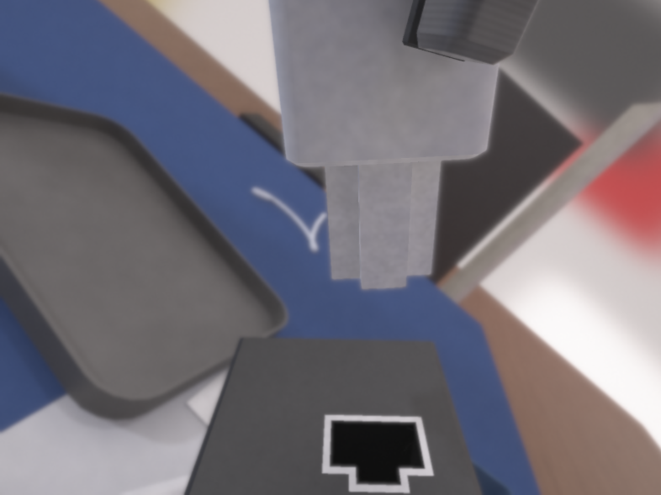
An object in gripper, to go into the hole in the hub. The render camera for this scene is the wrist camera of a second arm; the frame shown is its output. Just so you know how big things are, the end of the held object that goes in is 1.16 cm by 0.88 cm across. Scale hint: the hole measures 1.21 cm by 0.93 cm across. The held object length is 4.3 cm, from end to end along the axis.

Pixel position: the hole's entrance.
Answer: (375, 443)

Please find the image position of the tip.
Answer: (378, 263)

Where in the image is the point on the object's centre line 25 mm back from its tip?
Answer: (380, 35)

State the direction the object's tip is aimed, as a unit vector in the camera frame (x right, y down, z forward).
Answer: [0.05, 0.87, 0.50]

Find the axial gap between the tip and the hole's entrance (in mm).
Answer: 23.9 mm

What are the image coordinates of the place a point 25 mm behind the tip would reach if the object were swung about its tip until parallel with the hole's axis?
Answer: (394, 35)

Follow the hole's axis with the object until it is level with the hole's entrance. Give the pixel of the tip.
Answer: (368, 404)

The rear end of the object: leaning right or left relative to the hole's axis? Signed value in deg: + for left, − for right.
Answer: 2.9

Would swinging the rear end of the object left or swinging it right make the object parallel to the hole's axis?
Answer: Right

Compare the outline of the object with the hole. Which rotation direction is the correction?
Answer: Clockwise

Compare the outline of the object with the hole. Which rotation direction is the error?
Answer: Counterclockwise

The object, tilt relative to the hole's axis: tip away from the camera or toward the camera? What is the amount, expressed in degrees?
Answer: Away, 4.6 degrees

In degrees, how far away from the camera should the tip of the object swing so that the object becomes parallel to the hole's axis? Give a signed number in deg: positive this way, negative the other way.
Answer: -4.6

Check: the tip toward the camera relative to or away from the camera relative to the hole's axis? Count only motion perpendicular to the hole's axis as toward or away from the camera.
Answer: Away

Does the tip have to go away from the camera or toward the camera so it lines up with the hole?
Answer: Toward
